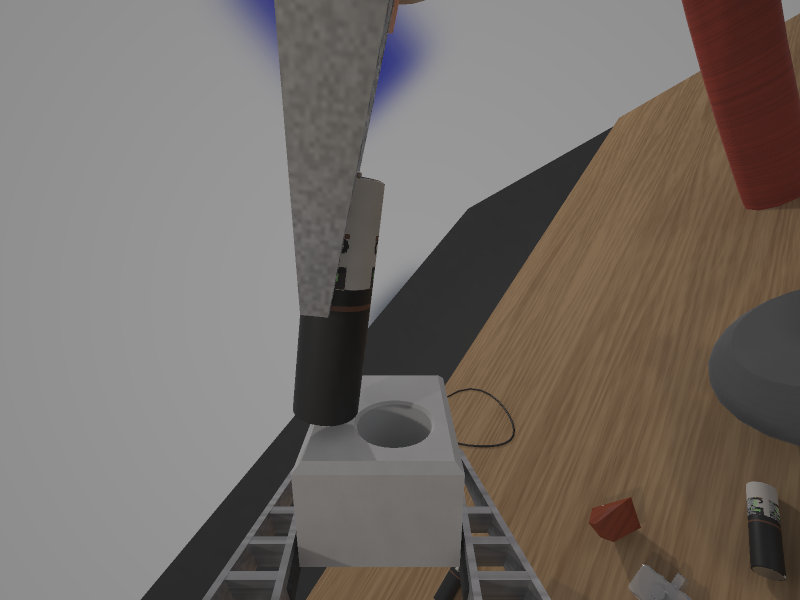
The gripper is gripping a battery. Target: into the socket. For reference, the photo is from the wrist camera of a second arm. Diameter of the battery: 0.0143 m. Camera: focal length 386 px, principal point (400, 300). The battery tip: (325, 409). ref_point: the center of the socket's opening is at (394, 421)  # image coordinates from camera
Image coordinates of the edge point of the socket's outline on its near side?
(398, 445)

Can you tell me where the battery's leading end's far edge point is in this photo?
(327, 394)

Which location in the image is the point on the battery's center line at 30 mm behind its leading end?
(338, 278)

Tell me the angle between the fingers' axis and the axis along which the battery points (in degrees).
0.0 degrees

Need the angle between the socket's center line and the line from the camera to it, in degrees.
56.4 degrees

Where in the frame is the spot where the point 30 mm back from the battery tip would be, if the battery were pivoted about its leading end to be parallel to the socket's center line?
(317, 278)

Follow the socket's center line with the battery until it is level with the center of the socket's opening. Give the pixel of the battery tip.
(326, 423)

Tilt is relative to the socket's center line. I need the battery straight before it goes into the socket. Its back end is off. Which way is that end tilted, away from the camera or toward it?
Away from the camera.

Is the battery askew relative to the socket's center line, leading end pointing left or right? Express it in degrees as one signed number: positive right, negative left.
-7.9

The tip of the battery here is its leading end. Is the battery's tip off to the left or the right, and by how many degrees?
The left, 7.9°
